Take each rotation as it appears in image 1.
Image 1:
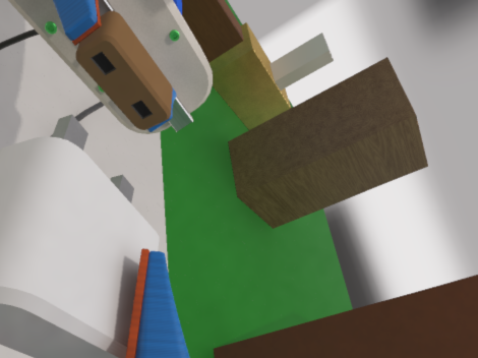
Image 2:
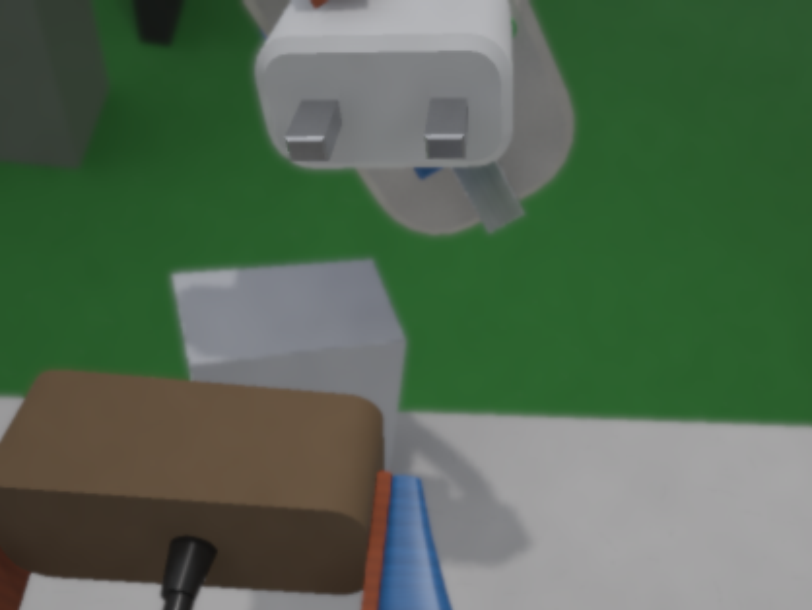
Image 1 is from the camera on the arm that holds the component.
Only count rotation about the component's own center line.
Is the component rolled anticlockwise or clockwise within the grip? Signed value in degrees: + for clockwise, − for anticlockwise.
-26.0

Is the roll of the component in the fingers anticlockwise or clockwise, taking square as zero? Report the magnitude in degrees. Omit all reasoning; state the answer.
anticlockwise, 26.0°
